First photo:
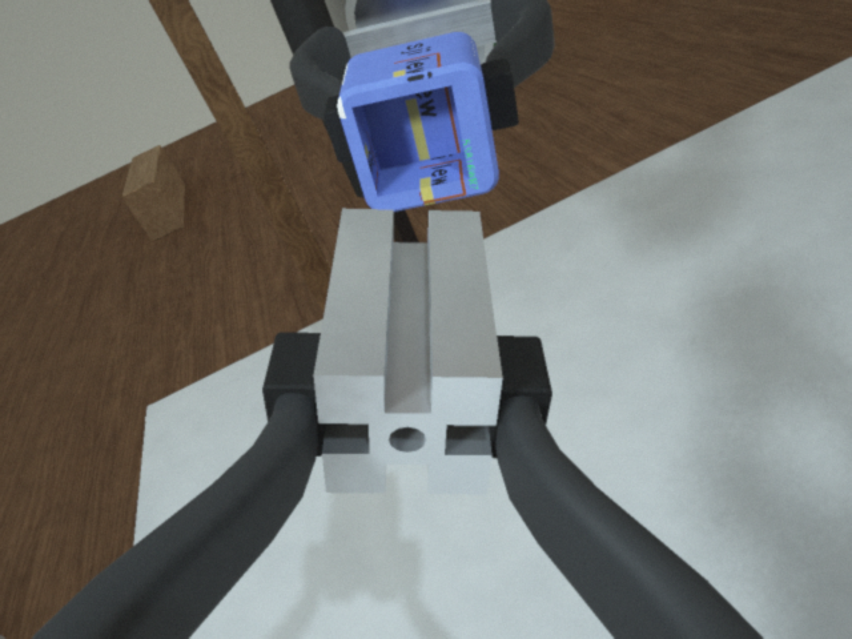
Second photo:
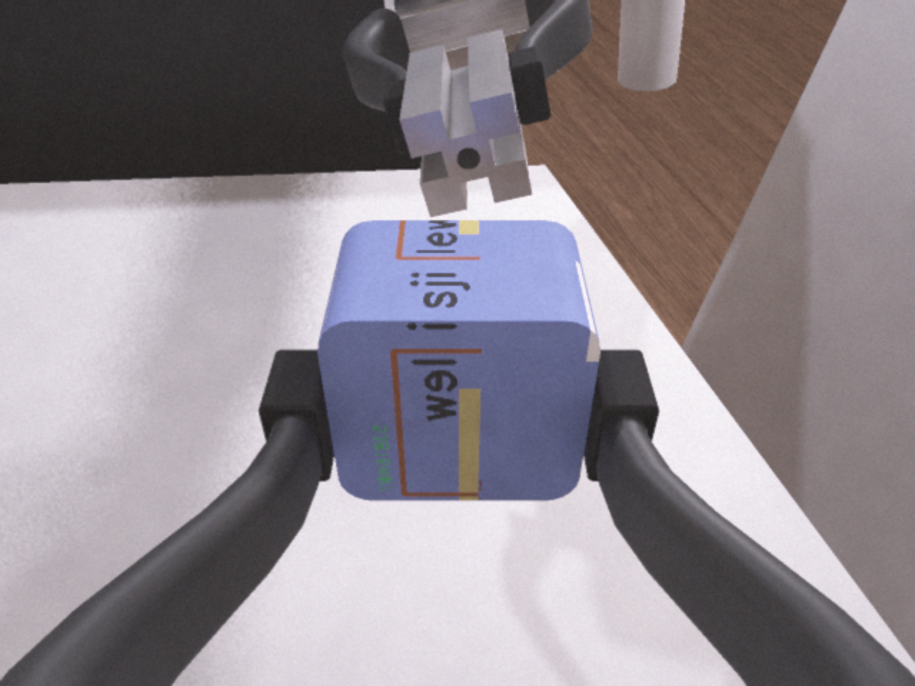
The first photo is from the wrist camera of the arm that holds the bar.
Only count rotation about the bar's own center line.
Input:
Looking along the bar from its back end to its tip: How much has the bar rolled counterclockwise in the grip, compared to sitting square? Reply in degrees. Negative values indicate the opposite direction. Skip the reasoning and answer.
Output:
0
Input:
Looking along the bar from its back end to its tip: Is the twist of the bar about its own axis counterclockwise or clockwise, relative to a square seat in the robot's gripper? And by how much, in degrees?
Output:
0 deg
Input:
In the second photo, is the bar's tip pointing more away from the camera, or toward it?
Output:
Toward
